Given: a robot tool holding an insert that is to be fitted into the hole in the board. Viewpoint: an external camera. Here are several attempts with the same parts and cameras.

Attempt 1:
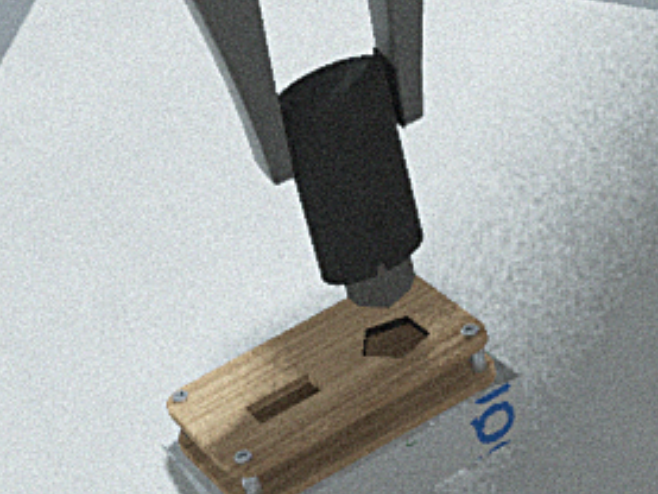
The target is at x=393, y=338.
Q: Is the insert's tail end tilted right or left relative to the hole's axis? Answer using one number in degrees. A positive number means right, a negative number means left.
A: 0
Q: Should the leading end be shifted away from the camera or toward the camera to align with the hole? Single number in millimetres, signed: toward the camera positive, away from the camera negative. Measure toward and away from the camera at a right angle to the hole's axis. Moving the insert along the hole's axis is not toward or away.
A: 0
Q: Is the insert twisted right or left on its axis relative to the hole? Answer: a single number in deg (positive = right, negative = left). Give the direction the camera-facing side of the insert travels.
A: 0
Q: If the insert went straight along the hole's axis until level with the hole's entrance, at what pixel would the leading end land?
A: x=393, y=338
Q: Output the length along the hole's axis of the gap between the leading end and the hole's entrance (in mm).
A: 17

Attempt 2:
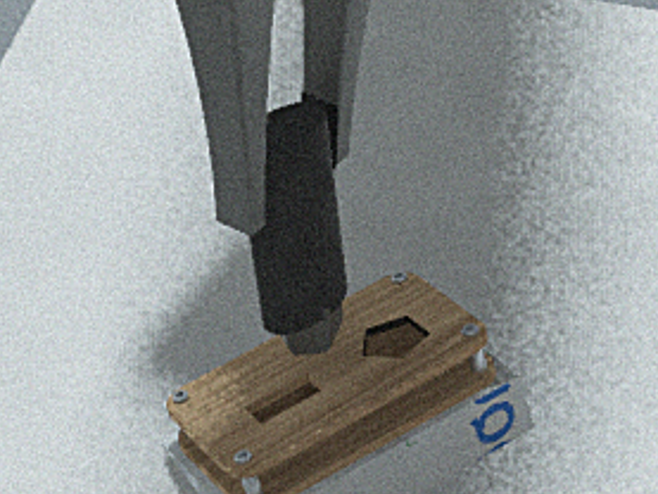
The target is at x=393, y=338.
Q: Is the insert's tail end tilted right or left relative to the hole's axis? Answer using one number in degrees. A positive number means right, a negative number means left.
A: +7
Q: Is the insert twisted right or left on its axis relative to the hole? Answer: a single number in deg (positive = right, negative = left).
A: +25
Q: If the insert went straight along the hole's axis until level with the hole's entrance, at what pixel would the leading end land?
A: x=315, y=357
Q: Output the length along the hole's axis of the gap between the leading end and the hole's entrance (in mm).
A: 6

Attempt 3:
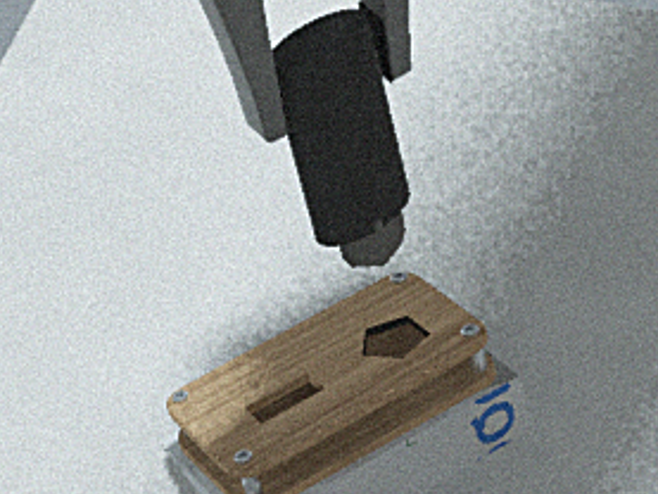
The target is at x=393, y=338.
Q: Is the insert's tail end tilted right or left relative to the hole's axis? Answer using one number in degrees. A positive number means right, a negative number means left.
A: 0
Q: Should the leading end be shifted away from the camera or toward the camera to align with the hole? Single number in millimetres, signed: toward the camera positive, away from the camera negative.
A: +3
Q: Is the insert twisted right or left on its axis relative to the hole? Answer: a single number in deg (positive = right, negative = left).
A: +12
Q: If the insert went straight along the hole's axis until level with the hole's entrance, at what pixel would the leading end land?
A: x=393, y=333
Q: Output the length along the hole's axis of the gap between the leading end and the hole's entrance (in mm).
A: 30

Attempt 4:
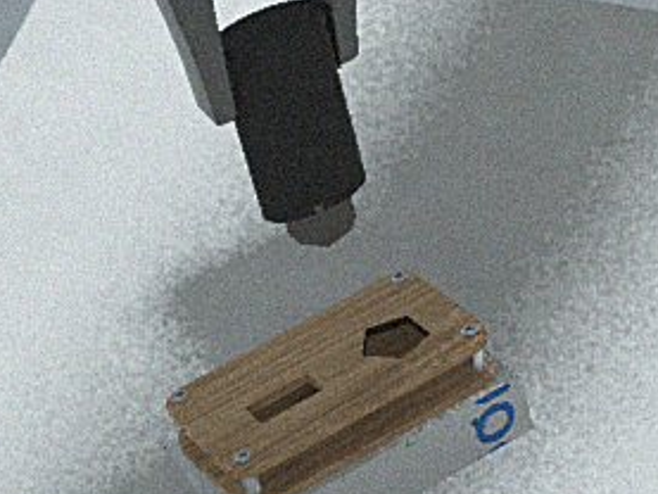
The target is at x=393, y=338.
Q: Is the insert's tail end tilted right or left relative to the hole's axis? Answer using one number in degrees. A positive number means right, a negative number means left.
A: -1
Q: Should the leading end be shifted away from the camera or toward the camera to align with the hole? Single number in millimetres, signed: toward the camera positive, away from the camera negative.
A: +25
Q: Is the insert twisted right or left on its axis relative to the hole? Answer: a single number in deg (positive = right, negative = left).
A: -6
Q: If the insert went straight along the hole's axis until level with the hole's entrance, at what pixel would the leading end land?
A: x=344, y=302
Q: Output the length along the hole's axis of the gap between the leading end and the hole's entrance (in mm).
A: 27

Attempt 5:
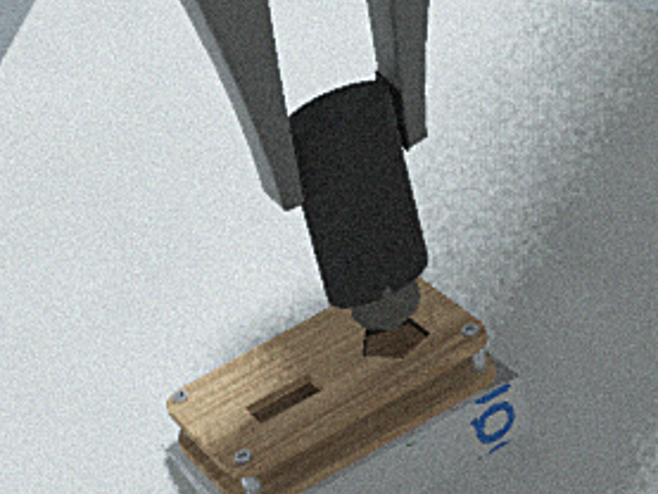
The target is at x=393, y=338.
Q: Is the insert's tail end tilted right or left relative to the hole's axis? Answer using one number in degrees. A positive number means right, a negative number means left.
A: 0
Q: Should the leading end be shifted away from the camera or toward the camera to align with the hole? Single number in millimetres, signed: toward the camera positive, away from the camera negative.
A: 0
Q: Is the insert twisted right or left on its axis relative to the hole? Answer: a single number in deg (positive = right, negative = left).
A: 0
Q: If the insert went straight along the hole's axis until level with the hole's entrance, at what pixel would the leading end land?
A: x=393, y=338
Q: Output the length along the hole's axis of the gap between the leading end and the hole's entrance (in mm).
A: 9

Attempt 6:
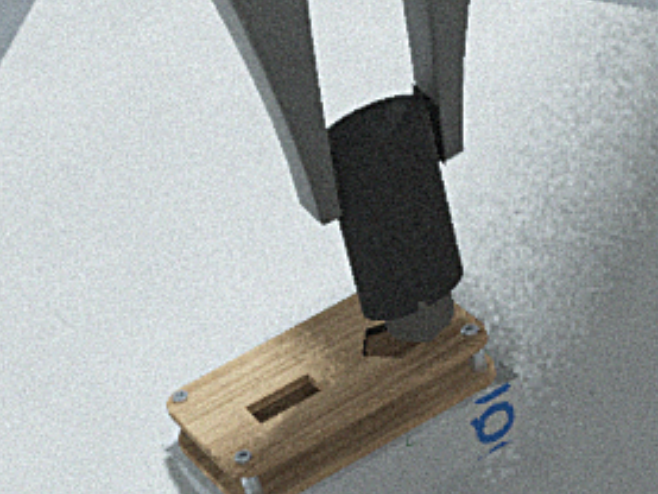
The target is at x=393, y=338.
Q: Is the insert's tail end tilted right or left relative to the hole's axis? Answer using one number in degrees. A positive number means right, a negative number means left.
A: 0
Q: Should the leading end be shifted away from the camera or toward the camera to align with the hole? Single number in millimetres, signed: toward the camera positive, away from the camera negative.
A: -2
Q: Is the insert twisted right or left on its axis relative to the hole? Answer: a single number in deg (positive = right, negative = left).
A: 0
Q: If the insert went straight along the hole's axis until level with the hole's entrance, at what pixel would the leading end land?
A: x=423, y=335
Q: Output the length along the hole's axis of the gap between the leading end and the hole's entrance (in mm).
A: 3

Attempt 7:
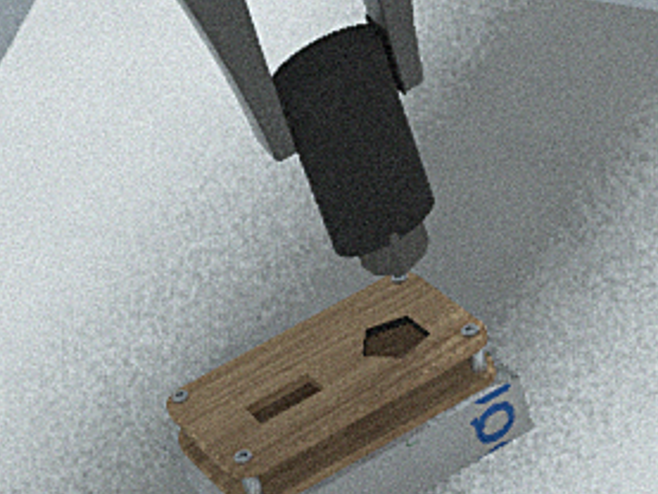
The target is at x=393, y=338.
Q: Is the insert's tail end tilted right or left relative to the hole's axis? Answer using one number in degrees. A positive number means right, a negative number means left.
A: -5
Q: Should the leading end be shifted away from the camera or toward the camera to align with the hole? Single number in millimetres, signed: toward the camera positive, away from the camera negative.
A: +1
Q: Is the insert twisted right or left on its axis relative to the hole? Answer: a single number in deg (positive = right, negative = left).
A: +1
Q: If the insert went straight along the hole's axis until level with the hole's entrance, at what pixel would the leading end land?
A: x=415, y=329
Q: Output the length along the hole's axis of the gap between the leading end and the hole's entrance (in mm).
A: 26
